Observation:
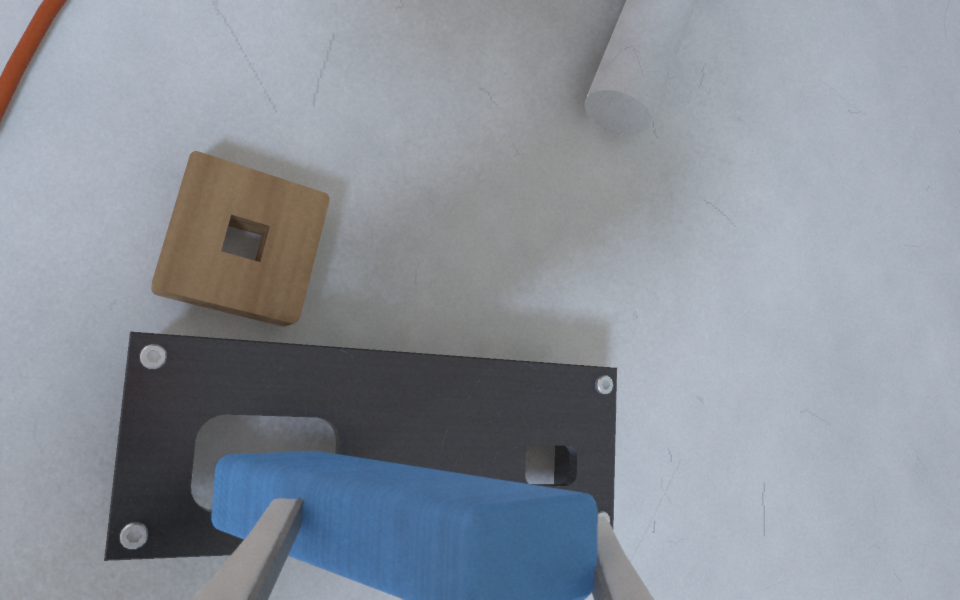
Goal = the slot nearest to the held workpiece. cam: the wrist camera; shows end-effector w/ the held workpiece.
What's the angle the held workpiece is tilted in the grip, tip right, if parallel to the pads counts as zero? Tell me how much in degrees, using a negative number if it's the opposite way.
-41
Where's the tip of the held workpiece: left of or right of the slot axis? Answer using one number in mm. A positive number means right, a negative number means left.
-1
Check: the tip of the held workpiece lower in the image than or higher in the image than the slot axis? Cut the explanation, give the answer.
Lower
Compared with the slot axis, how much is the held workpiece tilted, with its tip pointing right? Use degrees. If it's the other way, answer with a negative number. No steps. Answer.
-18
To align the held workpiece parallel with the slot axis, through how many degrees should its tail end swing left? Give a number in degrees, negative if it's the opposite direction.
+18
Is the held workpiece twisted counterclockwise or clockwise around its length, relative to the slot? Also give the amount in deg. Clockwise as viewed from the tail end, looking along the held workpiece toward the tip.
Counterclockwise, 1°
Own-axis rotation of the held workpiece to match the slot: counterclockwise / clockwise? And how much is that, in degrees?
Clockwise, 1°
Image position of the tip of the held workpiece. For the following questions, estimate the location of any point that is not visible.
(271, 488)
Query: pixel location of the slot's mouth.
(268, 463)
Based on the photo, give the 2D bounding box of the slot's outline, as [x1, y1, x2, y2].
[192, 414, 339, 513]
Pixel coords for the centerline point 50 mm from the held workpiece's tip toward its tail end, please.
(406, 522)
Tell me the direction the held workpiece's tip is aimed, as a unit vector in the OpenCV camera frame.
[-0.69, 0.07, 0.72]
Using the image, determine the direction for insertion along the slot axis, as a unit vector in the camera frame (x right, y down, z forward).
[-0.42, 0.10, 0.90]
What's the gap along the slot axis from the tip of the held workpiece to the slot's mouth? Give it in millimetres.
Can't tell exactly from nearly end-on: about 0 to 20 mm. A side view would help.
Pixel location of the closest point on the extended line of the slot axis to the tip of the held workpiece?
(277, 469)
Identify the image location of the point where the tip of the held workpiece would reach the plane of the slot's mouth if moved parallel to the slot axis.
(262, 481)
